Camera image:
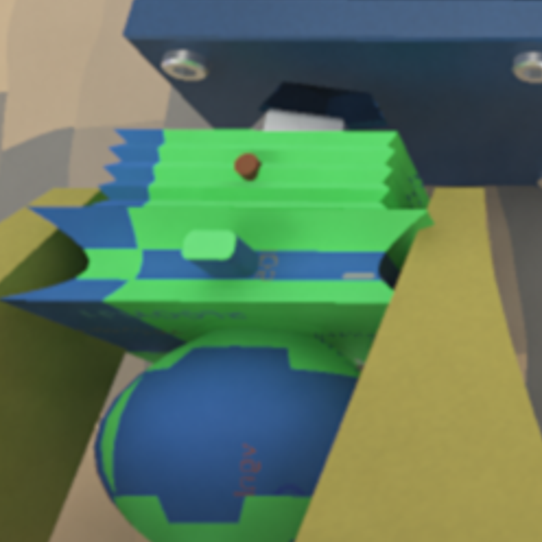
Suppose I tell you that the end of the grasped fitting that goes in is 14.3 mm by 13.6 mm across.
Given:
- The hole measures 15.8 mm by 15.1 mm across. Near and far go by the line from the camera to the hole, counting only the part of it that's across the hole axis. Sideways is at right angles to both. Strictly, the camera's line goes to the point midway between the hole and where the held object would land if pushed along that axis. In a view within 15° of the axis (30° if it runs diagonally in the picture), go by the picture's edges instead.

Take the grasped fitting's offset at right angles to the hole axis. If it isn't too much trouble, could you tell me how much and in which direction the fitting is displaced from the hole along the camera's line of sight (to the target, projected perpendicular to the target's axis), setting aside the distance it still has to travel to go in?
6 mm toward the camera

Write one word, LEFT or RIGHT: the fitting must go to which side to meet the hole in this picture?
RIGHT
